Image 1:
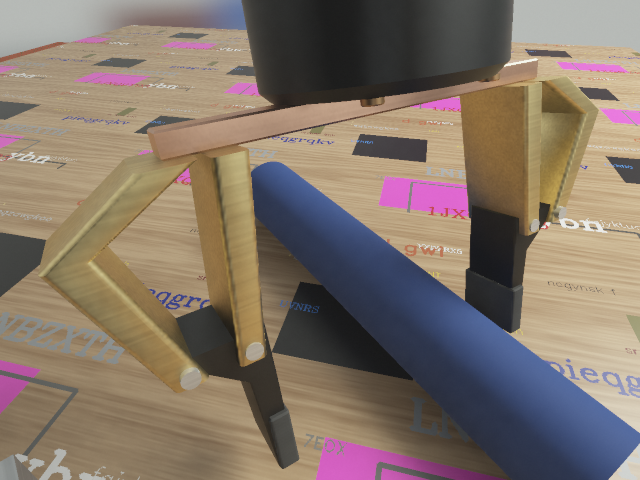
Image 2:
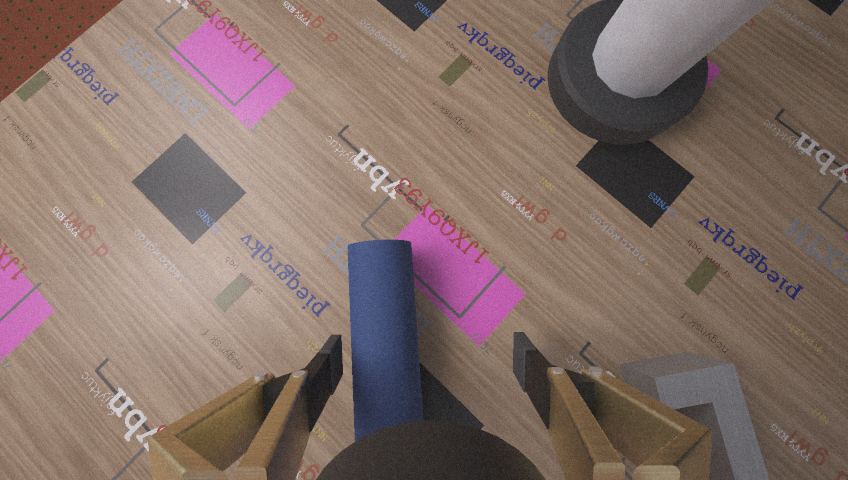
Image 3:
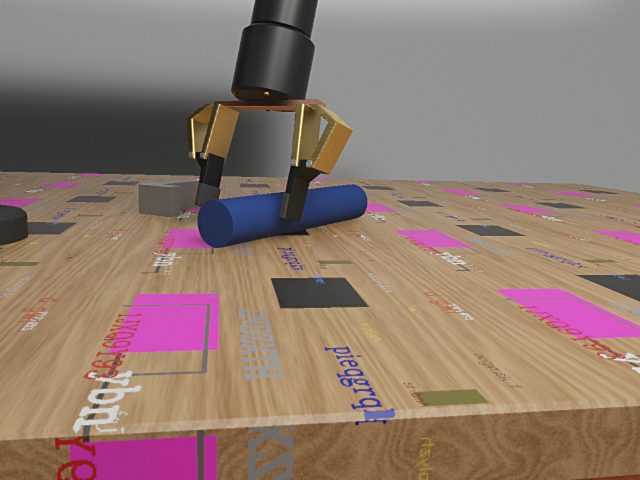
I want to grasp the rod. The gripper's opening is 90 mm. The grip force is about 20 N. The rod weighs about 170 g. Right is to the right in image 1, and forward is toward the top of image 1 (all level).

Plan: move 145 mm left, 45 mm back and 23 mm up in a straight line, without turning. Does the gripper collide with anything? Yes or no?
Yes
